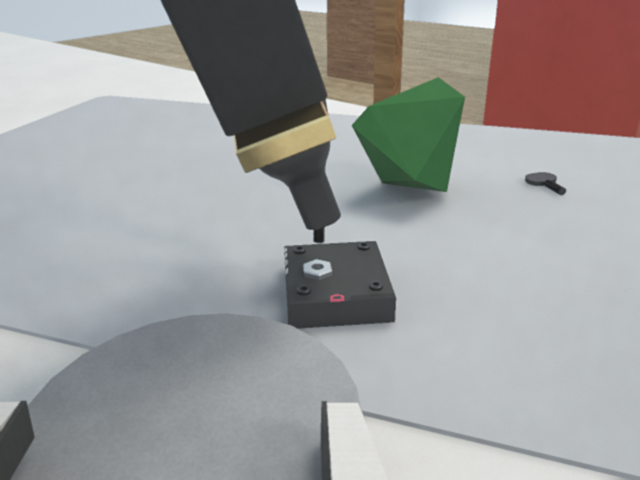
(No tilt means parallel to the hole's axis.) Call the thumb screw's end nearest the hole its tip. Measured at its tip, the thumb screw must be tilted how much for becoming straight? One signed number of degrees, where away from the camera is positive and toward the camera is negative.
+10°

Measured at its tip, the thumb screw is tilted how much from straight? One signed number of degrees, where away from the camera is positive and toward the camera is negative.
-10°

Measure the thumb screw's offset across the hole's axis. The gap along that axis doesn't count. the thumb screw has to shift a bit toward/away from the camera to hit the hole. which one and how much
toward, 3 mm

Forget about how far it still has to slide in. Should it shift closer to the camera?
Yes

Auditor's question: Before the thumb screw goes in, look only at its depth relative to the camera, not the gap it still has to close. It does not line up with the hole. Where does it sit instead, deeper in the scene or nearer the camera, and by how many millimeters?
Deeper in the scene, 3 mm
